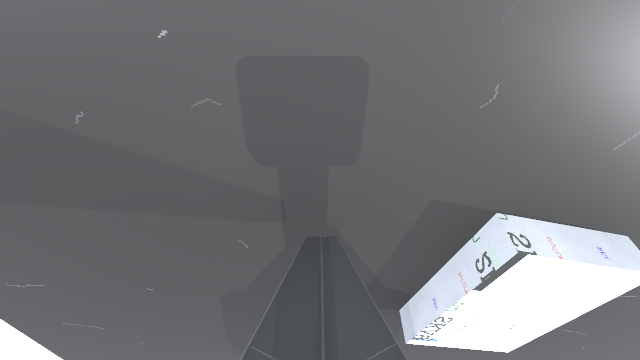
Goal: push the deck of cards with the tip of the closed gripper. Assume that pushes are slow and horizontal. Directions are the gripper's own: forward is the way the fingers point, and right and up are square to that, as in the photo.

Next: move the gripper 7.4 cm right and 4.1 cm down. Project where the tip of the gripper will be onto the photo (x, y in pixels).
[479, 292]

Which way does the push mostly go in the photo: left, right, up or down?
right

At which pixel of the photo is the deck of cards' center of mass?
[503, 296]

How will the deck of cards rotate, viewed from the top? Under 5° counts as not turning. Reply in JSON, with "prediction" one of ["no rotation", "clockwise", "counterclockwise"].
{"prediction": "no rotation"}

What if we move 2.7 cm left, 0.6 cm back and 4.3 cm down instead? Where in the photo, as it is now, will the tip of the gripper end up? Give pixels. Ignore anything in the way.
[263, 311]
